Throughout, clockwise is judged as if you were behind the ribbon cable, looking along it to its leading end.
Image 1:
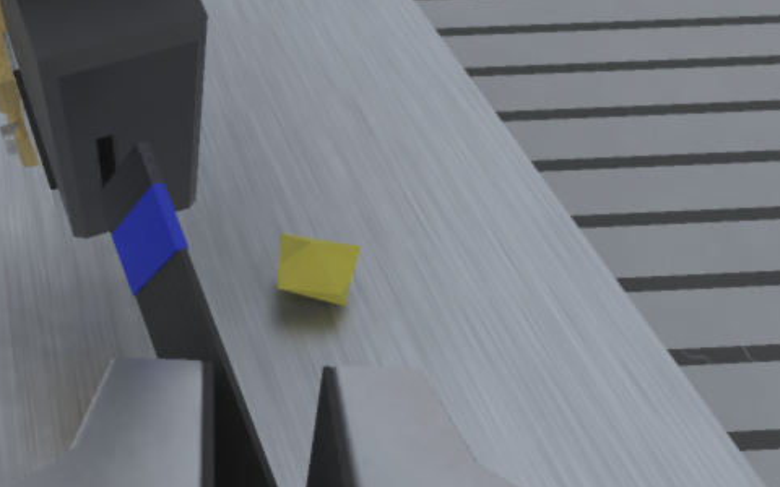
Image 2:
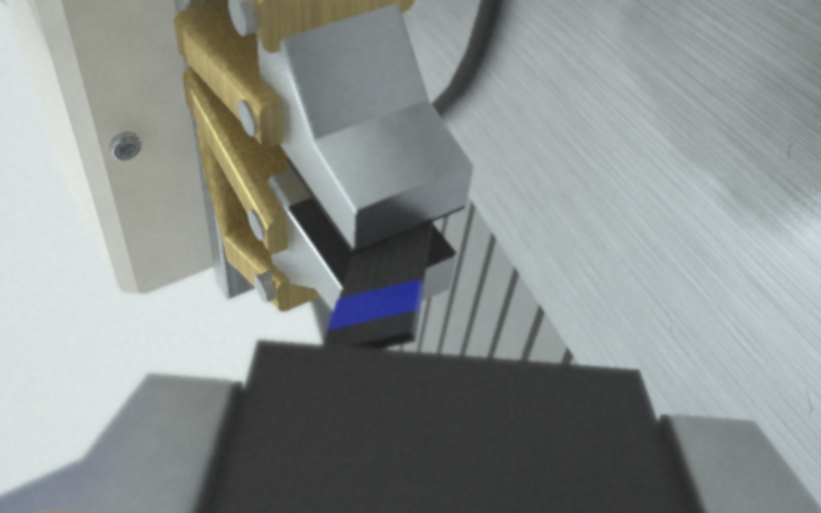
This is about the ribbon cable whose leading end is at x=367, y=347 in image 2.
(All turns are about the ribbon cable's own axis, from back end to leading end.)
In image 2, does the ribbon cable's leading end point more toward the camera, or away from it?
Toward

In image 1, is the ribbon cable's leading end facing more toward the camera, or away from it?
Away

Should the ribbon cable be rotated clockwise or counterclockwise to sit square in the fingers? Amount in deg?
Counterclockwise, 26°
